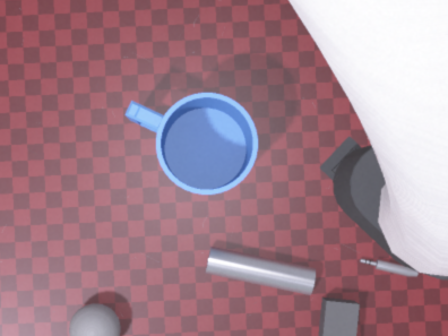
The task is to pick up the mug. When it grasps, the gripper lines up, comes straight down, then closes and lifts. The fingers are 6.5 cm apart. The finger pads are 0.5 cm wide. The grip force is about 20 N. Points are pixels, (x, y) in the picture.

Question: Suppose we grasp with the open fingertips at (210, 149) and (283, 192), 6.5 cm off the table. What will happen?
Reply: It's held firmly, and lifts cleanly.
